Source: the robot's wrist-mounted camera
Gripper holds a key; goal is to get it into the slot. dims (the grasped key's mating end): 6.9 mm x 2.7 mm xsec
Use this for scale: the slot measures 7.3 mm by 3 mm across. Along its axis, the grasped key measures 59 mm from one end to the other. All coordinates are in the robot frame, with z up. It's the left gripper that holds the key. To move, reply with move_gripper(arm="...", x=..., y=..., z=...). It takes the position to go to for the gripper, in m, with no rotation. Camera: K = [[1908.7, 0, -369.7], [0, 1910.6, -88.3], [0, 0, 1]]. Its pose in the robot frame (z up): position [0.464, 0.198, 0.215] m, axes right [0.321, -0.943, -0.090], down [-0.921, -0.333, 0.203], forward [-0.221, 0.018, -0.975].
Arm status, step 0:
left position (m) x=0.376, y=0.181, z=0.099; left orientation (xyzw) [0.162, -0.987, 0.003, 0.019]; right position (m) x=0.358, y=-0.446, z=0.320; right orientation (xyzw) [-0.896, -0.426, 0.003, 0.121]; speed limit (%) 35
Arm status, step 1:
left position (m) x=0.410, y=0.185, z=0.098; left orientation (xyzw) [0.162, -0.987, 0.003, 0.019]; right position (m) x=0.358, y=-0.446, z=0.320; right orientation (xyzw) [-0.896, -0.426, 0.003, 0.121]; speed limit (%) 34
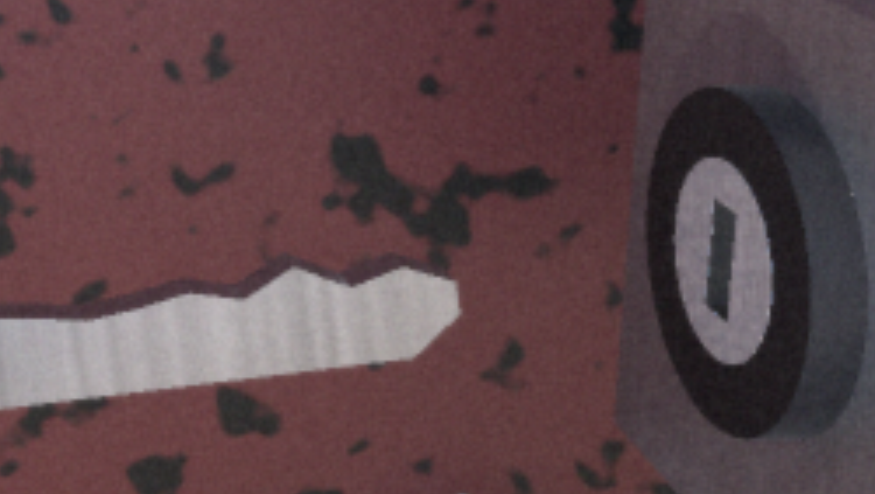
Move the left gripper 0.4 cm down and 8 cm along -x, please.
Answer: move_gripper(arm="left", x=0.330, y=0.185, z=0.094)

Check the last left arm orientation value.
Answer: [0.162, -0.987, 0.003, 0.019]

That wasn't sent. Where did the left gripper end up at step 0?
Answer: x=0.376, y=0.181, z=0.099
